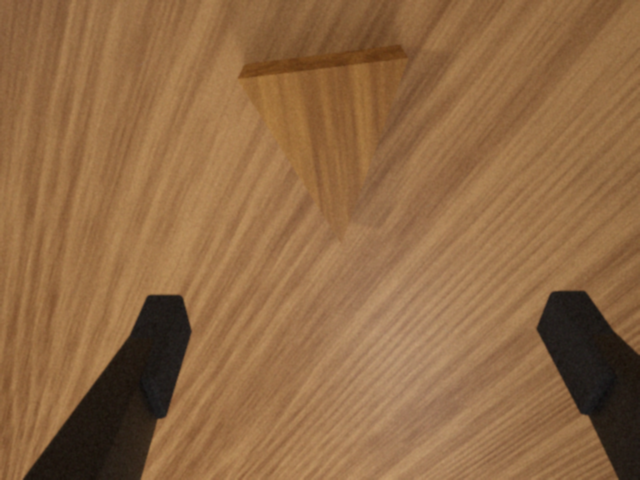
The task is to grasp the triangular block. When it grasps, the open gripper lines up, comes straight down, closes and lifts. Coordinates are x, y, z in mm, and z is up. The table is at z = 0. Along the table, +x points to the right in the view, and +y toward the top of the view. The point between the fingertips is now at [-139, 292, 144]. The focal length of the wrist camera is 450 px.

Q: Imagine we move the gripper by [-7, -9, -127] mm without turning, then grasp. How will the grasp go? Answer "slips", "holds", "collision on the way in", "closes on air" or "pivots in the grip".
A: holds

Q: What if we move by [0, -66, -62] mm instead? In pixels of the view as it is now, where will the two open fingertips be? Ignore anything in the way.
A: [248, 319] and [439, 317]

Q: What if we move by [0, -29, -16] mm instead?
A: [217, 343] and [491, 340]

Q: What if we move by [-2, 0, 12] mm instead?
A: [163, 355] and [554, 352]

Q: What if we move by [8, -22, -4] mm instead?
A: [234, 359] and [540, 357]
